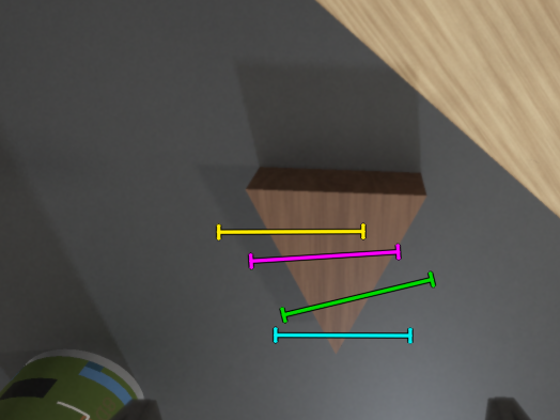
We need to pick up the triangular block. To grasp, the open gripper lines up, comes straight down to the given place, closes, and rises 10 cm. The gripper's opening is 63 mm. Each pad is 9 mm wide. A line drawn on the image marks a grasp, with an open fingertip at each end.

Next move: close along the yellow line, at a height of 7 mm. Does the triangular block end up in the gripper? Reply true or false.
false
